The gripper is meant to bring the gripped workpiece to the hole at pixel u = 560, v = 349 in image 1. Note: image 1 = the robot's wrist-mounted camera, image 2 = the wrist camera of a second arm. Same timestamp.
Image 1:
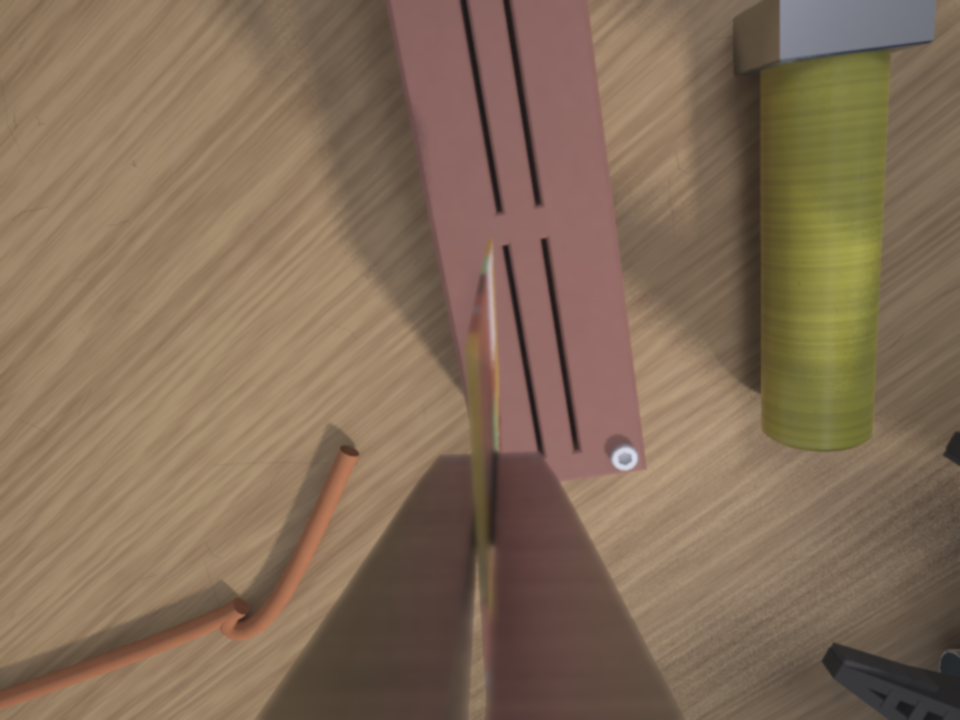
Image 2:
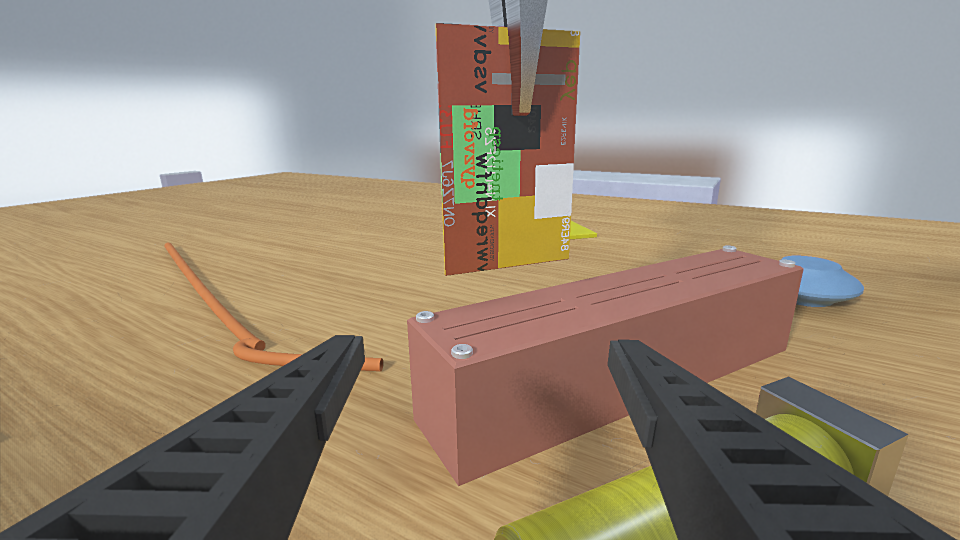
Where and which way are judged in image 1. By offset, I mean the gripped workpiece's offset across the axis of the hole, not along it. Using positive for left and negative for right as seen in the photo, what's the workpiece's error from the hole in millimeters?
+15 mm
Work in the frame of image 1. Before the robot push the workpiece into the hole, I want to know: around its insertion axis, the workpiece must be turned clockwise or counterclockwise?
Counterclockwise
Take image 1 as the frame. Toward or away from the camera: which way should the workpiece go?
Away from the camera
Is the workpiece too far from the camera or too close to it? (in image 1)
Too close to the camera, by 4 mm.
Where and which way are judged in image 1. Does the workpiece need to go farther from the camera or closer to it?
Farther from the camera, by 4 mm.
